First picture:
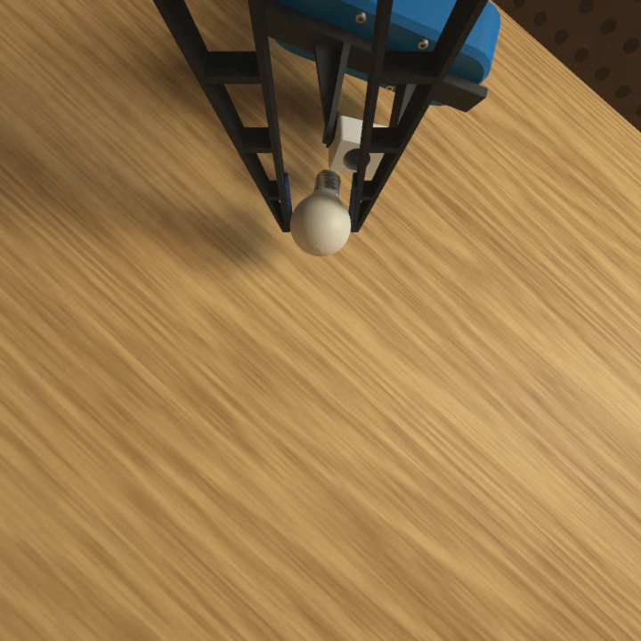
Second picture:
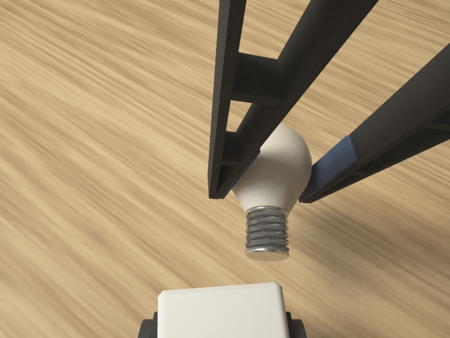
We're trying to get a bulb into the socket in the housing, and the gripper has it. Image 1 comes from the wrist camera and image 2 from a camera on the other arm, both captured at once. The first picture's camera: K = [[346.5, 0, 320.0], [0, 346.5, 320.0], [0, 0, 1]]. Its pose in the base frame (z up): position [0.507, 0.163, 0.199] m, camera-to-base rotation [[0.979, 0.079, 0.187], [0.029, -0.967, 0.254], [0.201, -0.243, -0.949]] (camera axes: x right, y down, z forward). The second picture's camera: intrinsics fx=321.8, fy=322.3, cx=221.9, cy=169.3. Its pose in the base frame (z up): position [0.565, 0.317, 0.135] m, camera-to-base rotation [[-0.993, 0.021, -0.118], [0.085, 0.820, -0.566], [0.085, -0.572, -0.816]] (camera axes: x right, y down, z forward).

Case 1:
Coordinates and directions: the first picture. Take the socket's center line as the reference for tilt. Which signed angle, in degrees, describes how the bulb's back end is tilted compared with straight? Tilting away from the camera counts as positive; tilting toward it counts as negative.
-2.5°

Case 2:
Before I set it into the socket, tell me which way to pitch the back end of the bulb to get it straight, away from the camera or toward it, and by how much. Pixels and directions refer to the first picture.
Away from the camera by 2.5°

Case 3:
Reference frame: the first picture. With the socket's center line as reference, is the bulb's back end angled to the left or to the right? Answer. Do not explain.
Left

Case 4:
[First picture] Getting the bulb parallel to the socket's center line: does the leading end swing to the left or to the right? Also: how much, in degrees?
7.7° left

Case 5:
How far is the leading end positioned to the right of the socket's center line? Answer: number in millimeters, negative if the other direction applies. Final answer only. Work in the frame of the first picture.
-15

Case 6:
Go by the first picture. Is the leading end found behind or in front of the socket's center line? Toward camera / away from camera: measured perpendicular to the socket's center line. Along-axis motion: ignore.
Behind

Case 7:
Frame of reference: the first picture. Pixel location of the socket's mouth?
(356, 159)

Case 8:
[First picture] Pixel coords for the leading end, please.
(328, 179)

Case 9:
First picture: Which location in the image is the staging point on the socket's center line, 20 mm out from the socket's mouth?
(358, 188)

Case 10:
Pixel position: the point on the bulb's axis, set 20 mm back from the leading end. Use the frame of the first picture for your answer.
(323, 207)

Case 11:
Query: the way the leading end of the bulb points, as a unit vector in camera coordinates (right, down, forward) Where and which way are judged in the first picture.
[0.14, -0.91, 0.40]

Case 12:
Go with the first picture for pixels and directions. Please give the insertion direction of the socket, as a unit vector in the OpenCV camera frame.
[0.00, -0.93, 0.37]

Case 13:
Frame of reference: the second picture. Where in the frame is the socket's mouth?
(226, 290)

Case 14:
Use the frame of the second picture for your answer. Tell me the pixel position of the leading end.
(267, 256)

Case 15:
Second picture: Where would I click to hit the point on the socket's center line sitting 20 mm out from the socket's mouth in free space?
(220, 219)

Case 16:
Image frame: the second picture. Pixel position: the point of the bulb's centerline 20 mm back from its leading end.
(267, 196)

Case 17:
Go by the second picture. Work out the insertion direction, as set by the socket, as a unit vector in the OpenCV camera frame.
[0.08, 0.89, -0.45]

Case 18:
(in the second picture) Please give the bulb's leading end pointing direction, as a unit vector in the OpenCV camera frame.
[-0.07, 0.88, -0.46]

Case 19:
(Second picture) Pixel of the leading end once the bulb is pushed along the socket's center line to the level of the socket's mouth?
(271, 290)

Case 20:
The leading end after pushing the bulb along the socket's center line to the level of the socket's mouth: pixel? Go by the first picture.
(328, 165)

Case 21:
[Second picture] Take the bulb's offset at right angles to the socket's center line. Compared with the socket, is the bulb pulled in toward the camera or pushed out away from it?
Pushed out

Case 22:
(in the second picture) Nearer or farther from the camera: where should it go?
nearer

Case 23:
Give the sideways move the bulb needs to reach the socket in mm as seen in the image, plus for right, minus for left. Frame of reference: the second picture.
-13 mm

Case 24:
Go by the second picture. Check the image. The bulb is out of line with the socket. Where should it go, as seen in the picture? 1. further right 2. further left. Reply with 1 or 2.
2
